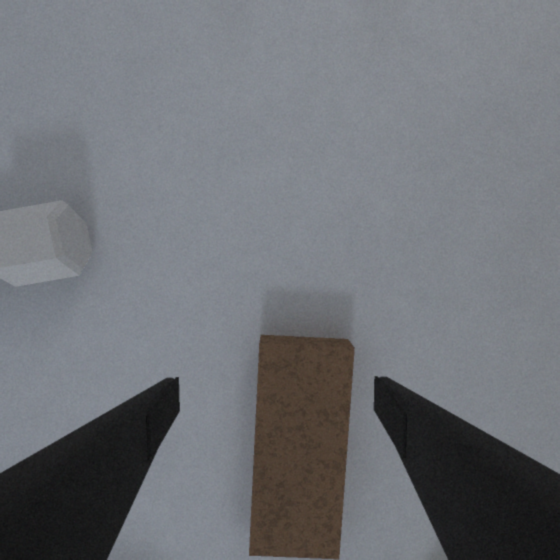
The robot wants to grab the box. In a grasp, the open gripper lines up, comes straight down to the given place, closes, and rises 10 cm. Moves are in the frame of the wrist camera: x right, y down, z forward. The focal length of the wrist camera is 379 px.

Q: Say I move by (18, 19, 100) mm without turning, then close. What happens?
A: It's held firmly, and lifts cleanly.
